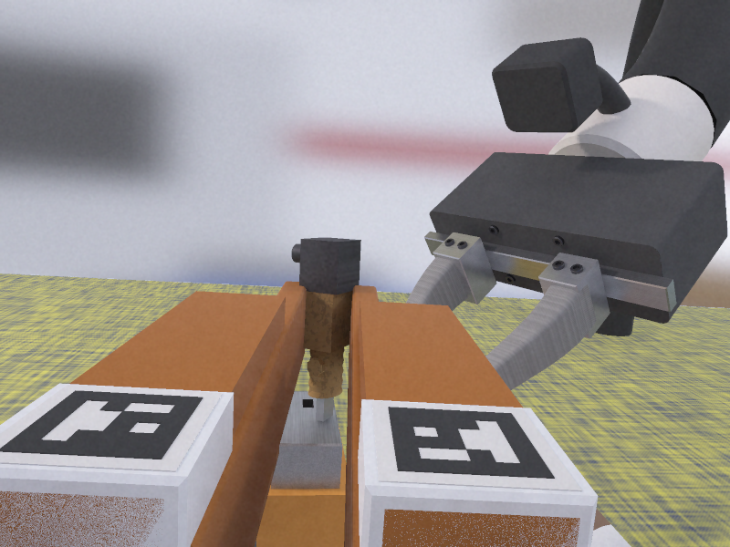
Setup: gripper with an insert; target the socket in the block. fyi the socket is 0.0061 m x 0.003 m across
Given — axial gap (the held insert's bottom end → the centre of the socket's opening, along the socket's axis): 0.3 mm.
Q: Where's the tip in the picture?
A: [324, 417]
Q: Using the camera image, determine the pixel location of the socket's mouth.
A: [308, 403]
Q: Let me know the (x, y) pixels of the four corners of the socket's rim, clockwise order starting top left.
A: [302, 399], [313, 399], [313, 407], [302, 407]
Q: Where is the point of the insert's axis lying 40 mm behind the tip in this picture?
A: [330, 267]
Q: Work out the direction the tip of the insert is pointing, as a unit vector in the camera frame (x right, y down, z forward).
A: [-0.05, 0.99, 0.12]
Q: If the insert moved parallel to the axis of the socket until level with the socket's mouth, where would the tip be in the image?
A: [324, 418]
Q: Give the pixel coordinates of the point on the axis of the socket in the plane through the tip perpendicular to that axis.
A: [308, 402]
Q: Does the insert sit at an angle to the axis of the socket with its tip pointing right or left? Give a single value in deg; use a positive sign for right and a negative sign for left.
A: +1
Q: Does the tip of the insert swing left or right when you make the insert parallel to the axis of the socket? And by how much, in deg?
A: left, 1 deg
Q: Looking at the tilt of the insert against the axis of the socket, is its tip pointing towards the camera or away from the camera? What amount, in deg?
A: towards, 3 deg
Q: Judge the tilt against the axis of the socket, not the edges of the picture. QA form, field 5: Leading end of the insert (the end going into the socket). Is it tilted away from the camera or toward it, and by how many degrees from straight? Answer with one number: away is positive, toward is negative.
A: -3°
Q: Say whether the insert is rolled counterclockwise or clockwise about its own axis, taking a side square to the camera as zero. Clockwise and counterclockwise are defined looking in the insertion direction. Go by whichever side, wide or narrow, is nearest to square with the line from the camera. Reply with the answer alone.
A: clockwise
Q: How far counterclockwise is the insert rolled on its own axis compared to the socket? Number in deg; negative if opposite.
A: -32
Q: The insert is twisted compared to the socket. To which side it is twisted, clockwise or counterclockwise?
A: Clockwise
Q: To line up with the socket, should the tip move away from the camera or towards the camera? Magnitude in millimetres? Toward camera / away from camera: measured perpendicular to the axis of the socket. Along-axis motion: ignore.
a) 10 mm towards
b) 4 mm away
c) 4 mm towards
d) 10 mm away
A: d
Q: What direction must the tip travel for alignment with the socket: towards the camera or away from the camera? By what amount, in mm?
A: away, 10 mm
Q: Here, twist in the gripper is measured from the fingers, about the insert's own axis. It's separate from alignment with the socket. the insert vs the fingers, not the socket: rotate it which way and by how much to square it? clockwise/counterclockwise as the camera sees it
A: counterclockwise, 26°
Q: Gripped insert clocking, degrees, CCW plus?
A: -26°
